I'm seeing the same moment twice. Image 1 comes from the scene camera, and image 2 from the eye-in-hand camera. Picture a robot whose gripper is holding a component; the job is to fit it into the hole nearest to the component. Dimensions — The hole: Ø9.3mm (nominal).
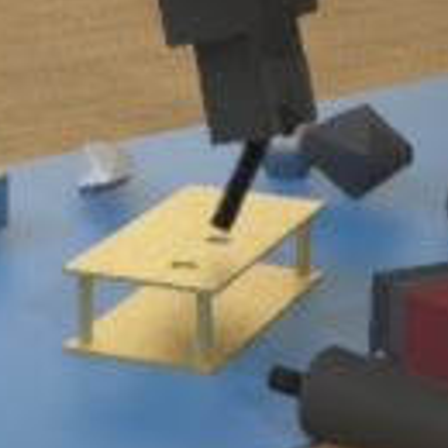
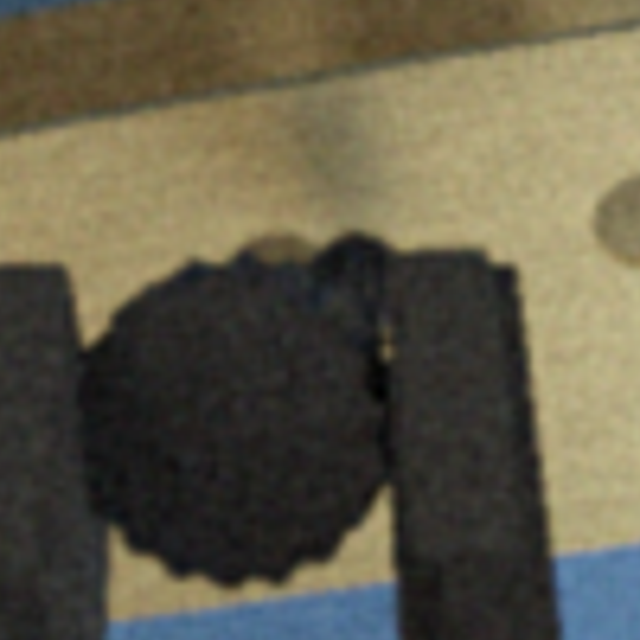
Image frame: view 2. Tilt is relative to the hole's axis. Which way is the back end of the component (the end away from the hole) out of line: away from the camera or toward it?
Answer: Toward it

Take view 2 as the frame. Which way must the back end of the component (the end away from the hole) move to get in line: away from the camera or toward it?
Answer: Away from the camera

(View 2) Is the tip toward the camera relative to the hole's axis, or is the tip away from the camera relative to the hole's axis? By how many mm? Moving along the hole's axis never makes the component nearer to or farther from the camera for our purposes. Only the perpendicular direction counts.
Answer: 4 mm toward

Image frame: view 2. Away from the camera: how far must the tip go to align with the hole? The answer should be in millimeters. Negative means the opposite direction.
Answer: 4

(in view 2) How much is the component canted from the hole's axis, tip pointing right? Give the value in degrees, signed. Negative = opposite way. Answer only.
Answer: 12

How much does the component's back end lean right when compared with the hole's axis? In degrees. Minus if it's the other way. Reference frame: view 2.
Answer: -12

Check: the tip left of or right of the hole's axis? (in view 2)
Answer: Right
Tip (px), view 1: (219, 227)
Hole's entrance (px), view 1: (219, 240)
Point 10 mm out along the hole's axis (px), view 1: (220, 210)
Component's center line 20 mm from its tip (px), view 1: (244, 172)
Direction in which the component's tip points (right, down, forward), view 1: [-0.38, 0.89, 0.23]
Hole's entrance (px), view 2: (279, 281)
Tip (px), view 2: (361, 278)
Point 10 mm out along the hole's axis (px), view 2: (277, 345)
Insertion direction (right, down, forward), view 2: [-0.04, -0.58, 0.81]
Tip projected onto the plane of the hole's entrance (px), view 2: (359, 238)
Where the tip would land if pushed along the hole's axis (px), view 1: (219, 247)
